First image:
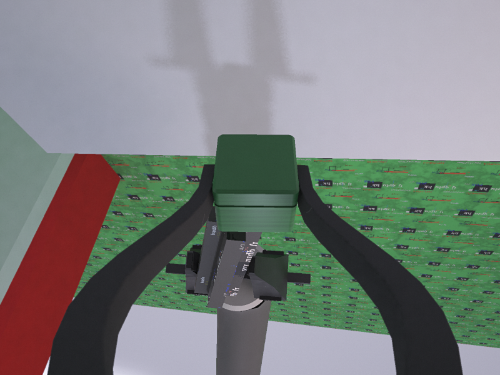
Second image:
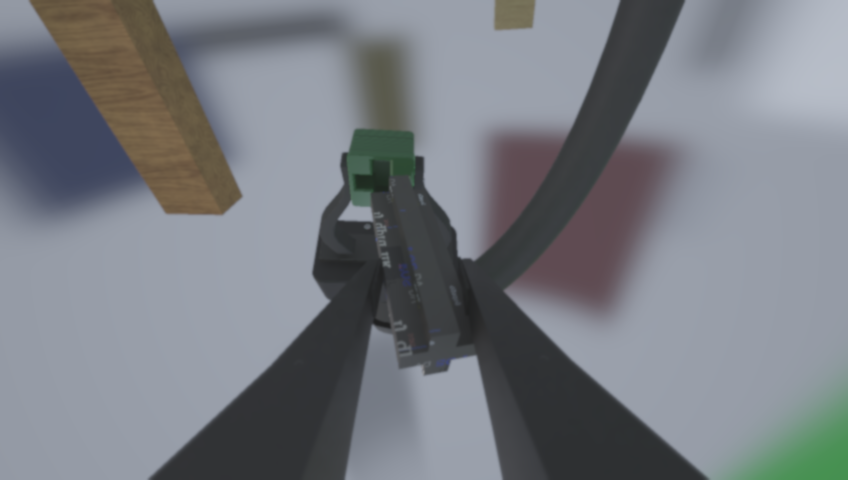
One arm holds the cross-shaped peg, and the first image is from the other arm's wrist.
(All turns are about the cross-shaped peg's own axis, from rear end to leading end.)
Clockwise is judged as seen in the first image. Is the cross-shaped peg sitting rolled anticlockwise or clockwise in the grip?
anticlockwise
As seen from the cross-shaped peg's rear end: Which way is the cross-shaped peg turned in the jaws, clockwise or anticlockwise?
clockwise
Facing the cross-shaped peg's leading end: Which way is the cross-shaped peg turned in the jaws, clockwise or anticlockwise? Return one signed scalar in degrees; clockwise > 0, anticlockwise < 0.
-5.3
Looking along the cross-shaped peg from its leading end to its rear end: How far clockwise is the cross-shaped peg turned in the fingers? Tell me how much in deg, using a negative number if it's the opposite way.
-5.3
